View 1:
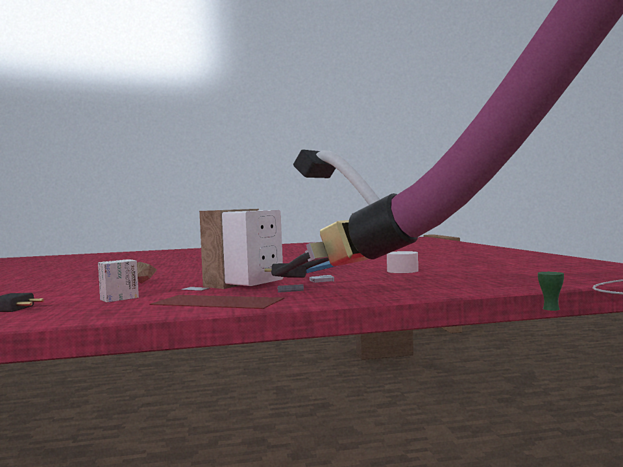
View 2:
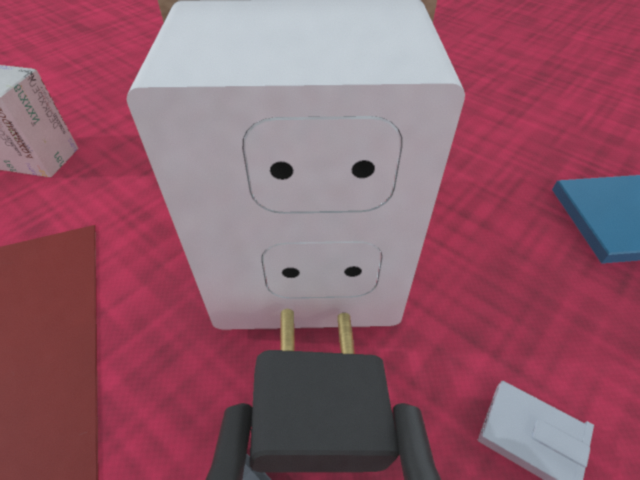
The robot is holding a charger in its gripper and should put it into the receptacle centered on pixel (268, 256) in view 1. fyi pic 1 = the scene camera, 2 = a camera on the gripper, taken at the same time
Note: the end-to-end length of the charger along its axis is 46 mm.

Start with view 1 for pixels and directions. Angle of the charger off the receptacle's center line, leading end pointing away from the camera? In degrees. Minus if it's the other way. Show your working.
Leading end at (269, 270)
30 mm back along its center line: (287, 270)
If it were straight, that would be at (287, 271)
The difference has a component of 0.4 px further from the camera
At about 0.5 px/mm, that's 0.4 / 0.5 = 0.8 mm
Its back end leans asin(0.8 / 30) = 2° that way, so its leading end points nearer to the camera
Answer: -2

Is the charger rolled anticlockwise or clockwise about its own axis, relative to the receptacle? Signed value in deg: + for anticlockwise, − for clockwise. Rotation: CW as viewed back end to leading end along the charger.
-12

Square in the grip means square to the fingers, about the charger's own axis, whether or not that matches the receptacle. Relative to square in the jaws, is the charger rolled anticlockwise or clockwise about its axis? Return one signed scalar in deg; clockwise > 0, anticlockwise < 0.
11

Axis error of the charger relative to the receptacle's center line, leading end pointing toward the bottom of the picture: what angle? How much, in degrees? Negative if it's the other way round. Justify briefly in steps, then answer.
Leading end at (269, 270)
30 mm back along its center line: (287, 270)
If it were straight, that would be at (287, 271)
The difference has a component of 1.3 px toward the top of the picture
At about 0.78 px/mm, that's 1.3 / 0.78 = 1.7 mm
Its back end leans asin(1.7 / 30) = 3° that way, so its leading end points toward the bottom of the picture
Answer: 3
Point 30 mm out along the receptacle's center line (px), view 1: (285, 257)
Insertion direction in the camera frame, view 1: [-0.79, 0.00, 0.61]
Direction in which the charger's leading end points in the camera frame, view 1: [-0.81, 0.05, 0.58]
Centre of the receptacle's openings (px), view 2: (321, 272)
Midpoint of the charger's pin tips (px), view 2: (315, 313)
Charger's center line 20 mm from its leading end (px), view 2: (319, 369)
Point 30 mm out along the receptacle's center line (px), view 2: (325, 365)
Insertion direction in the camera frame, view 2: [-0.02, -0.76, 0.65]
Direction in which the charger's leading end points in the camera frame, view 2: [-0.06, -0.72, 0.69]
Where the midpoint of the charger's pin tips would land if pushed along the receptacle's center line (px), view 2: (315, 304)
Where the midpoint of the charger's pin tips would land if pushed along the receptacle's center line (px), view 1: (267, 270)
